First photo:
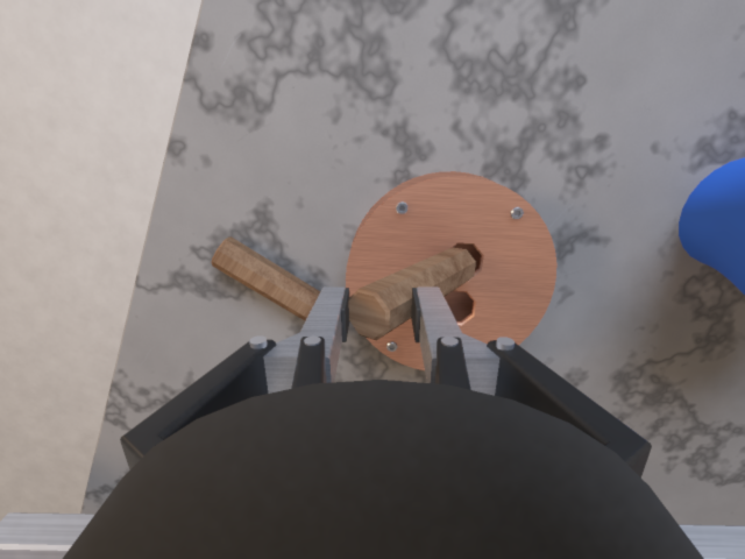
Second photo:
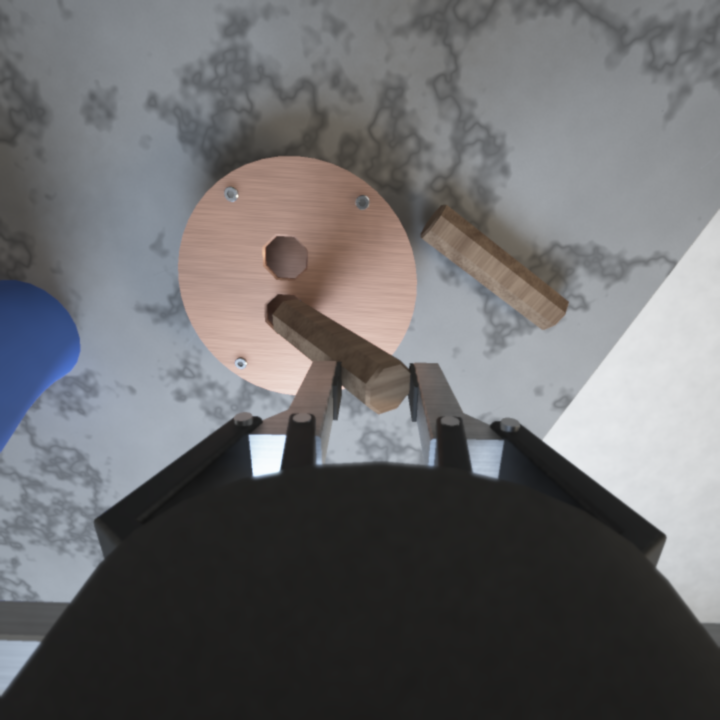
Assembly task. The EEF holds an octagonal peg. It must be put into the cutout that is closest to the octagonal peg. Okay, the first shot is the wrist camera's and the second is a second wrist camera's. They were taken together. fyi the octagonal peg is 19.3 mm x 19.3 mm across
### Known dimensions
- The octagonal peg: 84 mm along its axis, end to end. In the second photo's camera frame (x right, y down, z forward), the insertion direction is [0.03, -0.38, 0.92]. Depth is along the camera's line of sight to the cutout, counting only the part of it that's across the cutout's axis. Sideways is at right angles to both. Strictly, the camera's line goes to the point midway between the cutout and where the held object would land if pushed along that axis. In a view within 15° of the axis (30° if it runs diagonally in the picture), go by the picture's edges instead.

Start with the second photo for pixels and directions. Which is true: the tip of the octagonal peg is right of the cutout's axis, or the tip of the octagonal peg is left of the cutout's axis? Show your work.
Tip at (290, 318), cutout at (285, 314)
Gap along the axis ≈ 6.6 mm
Pushed straight in, it lands at (293, 315)
Its miss has a component of 7.2 px right
Scale that way ≈ 1.95 px/mm
Offset = 7.2 / 1.95 = 3.7 mm
Answer: right

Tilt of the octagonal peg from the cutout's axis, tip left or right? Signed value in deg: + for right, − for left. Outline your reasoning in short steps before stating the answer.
Tip at (290, 318)
50 mm back along its center line: (341, 354)
If it were straight, that would be at (266, 354)
The difference has a component of 70.8 px right
At about 2.52 px/mm, that's 70.8 / 2.52 = 28.1 mm
Its tail end leans asin(28.1 / 50) = 34° that way, so its tip points left
Answer: -34

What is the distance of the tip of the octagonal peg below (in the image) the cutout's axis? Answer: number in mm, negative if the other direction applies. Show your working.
Tip at (290, 318), cutout at (285, 314)
Gap along the axis ≈ 6.6 mm
Pushed straight in, it lands at (293, 315)
Its miss has a component of 0.7 px down in the image
Scale that way ≈ 1.91 px/mm
Offset = 0.7 / 1.91 = 0.4 mm
Answer: 0.4

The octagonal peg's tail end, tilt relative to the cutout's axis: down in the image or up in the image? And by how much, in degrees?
down, 3°
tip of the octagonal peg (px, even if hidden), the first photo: (458, 265)
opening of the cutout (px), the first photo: (463, 262)
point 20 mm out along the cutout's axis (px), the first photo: (470, 274)
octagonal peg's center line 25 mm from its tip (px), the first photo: (437, 276)
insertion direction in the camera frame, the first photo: [0.03, -0.38, 0.92]
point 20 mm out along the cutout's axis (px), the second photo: (277, 325)
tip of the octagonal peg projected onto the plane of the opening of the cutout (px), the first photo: (456, 261)
